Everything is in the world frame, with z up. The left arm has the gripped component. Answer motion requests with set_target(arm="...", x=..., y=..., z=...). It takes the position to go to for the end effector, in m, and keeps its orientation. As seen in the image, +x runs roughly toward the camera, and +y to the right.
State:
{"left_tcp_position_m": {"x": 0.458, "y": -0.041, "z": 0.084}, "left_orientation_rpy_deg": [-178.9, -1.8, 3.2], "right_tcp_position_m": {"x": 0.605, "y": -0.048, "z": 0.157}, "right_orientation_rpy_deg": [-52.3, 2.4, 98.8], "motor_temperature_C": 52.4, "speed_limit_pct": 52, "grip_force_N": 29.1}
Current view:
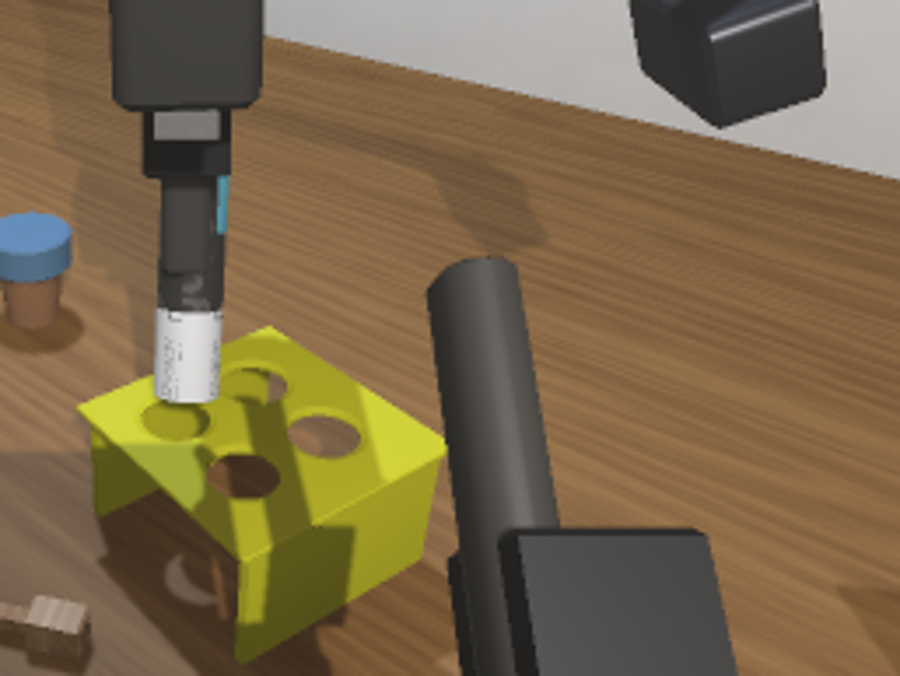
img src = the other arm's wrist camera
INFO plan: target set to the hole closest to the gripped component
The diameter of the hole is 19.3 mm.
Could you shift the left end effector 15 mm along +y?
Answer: set_target(arm="left", x=0.458, y=-0.026, z=0.084)
